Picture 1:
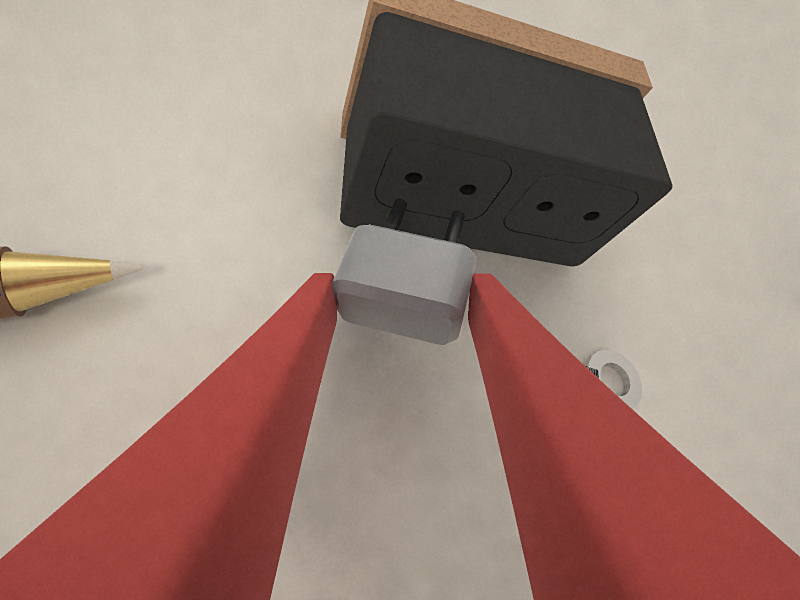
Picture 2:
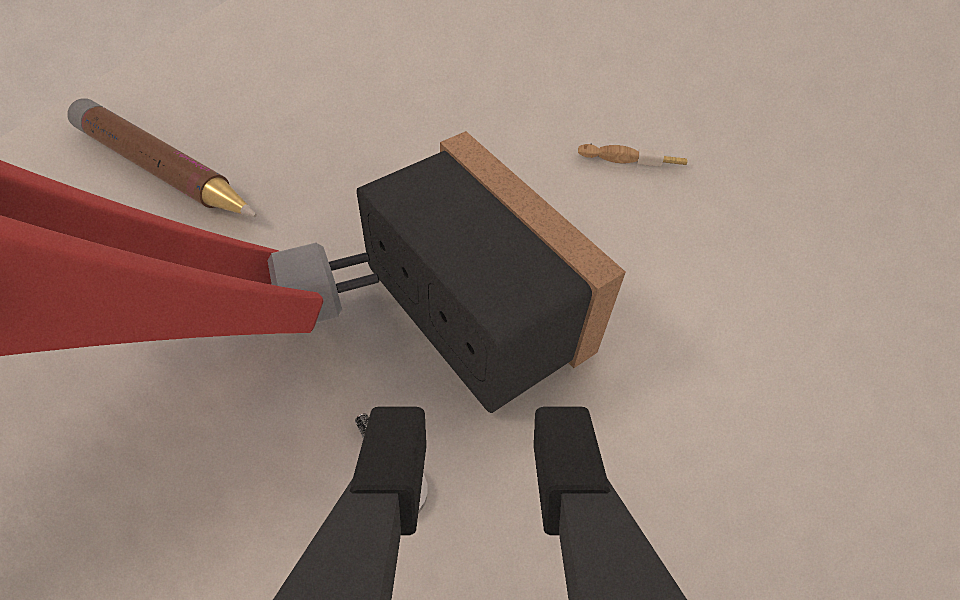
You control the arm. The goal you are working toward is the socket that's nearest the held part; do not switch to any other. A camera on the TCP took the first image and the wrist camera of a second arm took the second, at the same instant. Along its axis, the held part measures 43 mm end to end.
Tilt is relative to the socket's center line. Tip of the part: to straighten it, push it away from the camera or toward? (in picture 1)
Toward
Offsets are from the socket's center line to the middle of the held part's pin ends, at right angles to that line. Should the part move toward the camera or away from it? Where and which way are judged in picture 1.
toward
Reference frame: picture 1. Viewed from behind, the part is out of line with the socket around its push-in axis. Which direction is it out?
Counterclockwise
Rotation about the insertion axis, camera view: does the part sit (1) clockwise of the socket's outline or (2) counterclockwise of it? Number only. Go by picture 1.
2
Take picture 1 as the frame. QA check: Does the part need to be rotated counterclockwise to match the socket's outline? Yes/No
No
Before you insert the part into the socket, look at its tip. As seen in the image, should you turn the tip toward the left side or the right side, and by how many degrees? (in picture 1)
The left side, 15 degrees
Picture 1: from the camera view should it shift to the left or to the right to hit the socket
to the right
